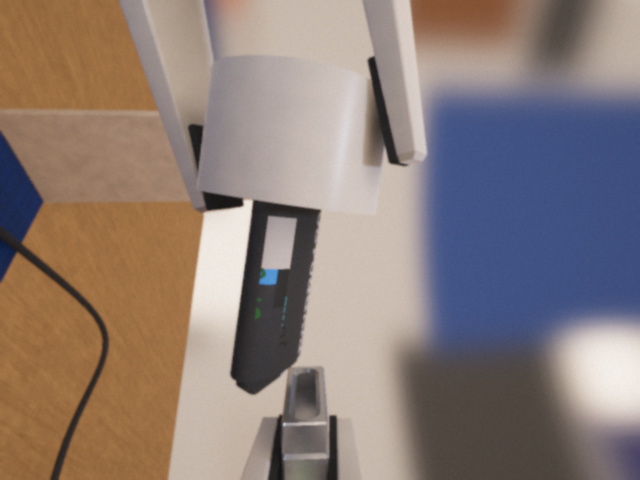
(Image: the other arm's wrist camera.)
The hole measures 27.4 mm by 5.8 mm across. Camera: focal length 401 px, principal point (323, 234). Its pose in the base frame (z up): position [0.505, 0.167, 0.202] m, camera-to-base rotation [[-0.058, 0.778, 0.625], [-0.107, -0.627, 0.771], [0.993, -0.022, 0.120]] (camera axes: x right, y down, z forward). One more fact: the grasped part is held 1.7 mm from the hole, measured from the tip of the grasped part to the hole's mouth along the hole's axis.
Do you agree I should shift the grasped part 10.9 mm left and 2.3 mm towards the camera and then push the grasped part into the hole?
Not yet. That move goes the wrong way. Swing the grasped part's tail end 9 degrees left, pivoting on its leading end. Twist it 25 degrees counterclockwise, as seen from its tail end. Shift the grasped part 10.9 mm right and 2.3 mm towards the camera. Then slide it straight in.
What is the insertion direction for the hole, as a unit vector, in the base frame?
[0.83, -0.56, 0.00]
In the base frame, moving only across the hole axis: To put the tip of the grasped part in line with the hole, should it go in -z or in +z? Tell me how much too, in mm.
+z, 10.8 mm
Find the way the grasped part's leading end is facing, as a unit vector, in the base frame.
[0.83, -0.53, -0.16]
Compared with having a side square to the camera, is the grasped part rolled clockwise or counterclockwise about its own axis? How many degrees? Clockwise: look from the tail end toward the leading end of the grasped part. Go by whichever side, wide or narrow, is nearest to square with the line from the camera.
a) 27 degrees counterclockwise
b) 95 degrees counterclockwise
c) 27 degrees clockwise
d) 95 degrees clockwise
c
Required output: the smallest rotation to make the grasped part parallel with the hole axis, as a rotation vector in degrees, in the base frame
[-5, -7, -1]
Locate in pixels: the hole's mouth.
(305, 390)
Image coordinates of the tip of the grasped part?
(265, 383)
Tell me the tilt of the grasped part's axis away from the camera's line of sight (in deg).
64 degrees
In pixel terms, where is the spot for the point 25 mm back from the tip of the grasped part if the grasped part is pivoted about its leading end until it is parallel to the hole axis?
(263, 293)
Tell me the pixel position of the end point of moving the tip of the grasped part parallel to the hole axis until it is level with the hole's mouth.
(265, 388)
